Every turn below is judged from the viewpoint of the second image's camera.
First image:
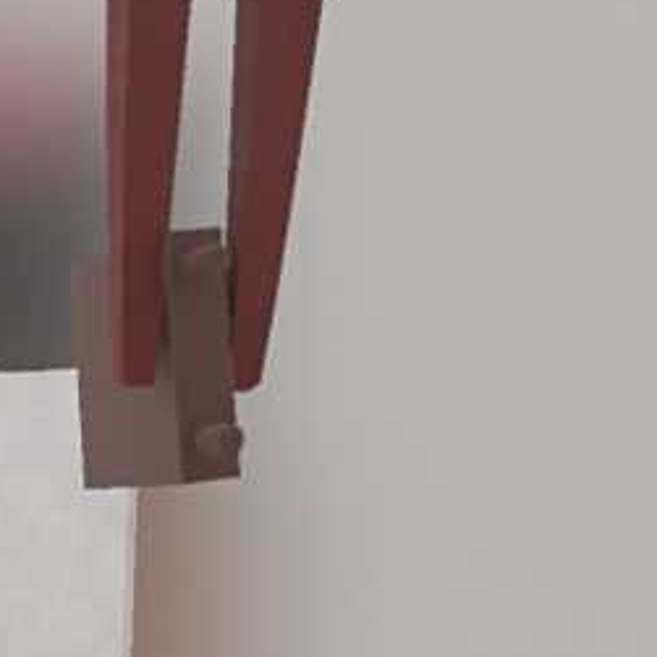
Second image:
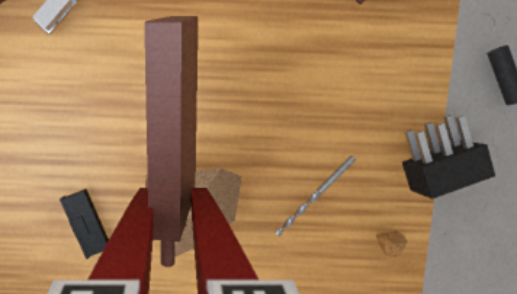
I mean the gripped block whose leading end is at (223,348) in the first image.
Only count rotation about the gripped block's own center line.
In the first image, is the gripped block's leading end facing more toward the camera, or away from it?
Toward

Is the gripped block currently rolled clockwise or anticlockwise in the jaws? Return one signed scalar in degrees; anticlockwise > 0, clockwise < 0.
-9

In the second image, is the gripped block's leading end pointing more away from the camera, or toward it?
Away

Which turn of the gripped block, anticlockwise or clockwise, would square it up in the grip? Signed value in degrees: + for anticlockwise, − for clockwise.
9
